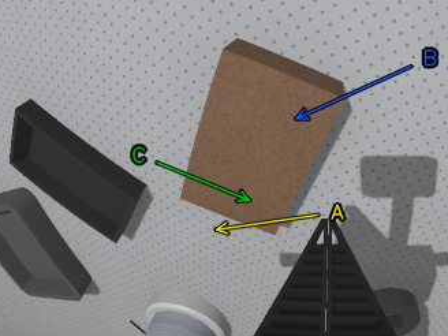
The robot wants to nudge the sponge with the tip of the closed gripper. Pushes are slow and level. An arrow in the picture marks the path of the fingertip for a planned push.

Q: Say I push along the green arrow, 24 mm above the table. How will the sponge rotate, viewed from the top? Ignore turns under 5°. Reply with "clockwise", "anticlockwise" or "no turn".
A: anticlockwise
